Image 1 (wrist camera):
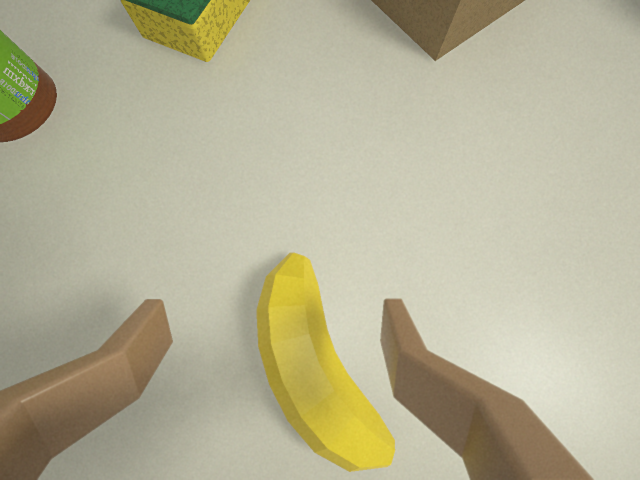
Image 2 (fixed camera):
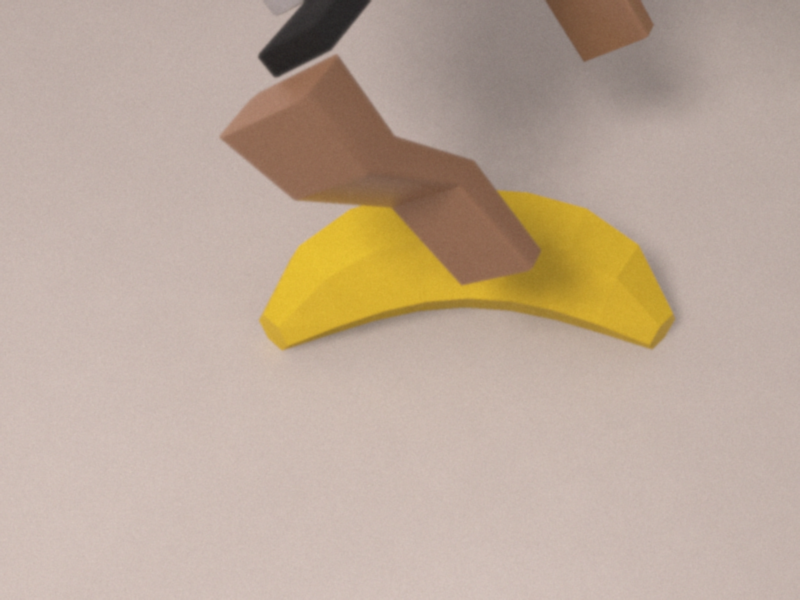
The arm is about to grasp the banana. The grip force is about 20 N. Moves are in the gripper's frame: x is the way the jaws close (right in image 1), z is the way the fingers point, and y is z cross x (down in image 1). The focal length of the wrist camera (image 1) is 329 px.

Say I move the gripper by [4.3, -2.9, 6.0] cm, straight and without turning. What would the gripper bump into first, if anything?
Nothing
